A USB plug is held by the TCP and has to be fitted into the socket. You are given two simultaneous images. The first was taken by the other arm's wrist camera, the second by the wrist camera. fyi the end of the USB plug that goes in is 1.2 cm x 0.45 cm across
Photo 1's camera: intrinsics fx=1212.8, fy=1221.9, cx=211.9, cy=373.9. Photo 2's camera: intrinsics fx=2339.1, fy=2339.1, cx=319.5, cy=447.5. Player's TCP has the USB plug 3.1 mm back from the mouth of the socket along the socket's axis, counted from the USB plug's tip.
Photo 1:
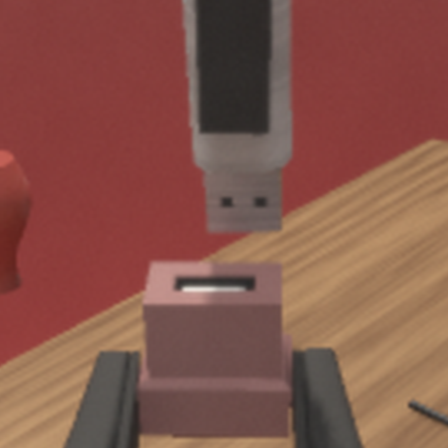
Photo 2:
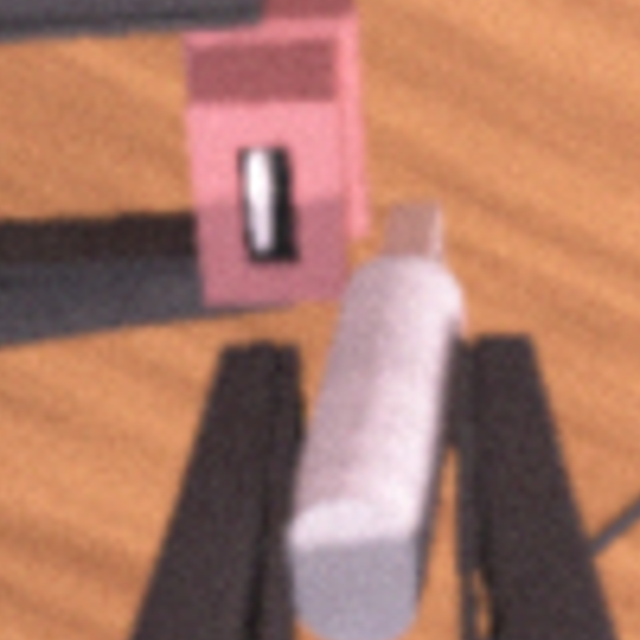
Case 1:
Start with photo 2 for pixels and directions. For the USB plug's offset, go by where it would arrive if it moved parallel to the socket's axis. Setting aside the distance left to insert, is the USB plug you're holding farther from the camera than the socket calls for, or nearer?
Farther
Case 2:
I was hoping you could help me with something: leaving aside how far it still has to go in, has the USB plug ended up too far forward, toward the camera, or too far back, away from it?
back
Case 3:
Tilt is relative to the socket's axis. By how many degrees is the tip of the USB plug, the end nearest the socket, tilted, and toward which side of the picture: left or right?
6° to the right
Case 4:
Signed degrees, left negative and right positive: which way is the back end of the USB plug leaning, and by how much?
-6°
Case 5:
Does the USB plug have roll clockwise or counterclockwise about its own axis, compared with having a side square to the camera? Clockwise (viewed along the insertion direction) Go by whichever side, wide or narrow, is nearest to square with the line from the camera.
Counterclockwise
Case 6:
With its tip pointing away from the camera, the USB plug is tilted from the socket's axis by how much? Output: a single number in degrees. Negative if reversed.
0
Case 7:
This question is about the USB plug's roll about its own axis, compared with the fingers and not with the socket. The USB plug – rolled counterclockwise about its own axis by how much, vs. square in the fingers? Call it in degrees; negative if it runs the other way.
0
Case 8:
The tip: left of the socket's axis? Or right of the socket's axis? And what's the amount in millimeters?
Right, 14 mm
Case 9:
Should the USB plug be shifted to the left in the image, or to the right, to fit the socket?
It should be shifted to the left.
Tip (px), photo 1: (245, 225)
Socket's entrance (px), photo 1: (214, 282)
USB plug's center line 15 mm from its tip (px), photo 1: (242, 141)
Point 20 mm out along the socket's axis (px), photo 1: (210, 160)
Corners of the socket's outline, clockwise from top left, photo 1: (175, 275), (255, 275), (254, 291), (172, 290)
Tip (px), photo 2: (419, 258)
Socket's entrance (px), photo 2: (268, 206)
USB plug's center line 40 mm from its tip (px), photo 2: (365, 515)
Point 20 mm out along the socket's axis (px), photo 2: (257, 322)
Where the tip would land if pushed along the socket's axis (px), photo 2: (419, 241)
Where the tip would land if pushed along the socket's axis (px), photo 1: (245, 242)
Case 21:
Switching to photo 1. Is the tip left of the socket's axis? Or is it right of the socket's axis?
Right
